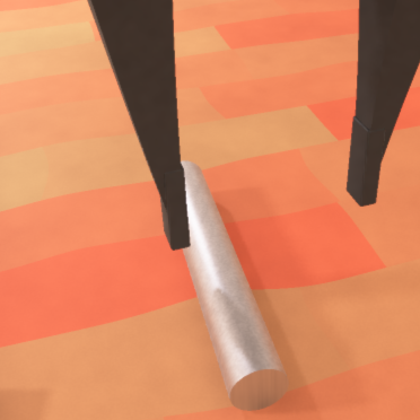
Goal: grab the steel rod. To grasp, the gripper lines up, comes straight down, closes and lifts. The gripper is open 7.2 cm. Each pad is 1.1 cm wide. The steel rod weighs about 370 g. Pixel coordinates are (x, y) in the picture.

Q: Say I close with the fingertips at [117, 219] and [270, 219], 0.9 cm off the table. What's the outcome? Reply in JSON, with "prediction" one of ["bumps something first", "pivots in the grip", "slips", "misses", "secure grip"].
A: {"prediction": "pivots in the grip"}
